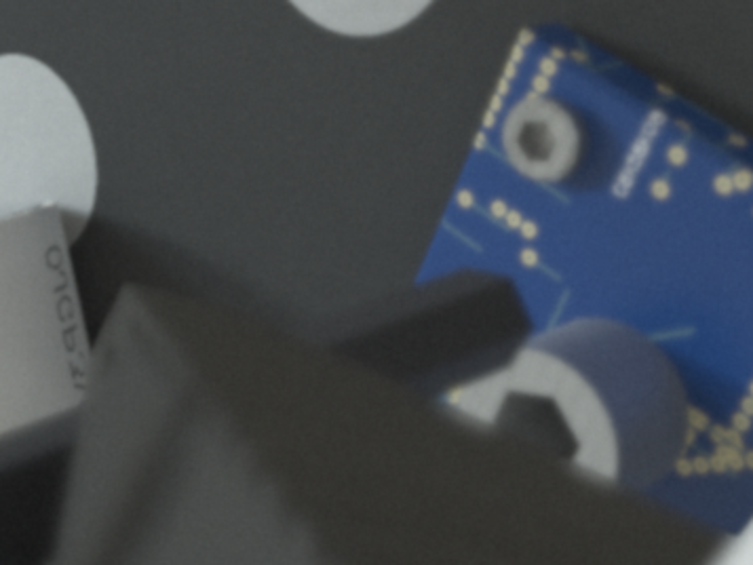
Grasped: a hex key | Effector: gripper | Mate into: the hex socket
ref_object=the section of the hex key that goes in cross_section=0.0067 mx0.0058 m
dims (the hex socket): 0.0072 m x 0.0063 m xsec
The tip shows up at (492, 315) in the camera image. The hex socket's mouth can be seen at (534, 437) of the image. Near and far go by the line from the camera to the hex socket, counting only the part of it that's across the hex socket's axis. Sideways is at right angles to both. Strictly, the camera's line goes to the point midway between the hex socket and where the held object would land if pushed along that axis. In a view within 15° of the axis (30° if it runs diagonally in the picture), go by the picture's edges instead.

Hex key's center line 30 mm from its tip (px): (146, 450)
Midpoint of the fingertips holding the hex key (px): (118, 425)
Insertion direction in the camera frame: [0.77, -0.19, 0.61]
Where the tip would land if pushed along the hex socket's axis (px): (591, 276)
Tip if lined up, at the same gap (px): (435, 483)

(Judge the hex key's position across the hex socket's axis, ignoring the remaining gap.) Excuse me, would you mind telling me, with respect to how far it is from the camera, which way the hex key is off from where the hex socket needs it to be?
Too near the camera

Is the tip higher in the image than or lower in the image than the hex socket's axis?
Higher

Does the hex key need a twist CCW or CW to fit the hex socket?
It needs a 5.7° twist CCW.

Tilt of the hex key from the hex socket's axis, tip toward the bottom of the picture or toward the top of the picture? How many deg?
0.0 degrees

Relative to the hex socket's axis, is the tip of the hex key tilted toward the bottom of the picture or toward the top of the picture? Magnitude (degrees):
0.0 degrees
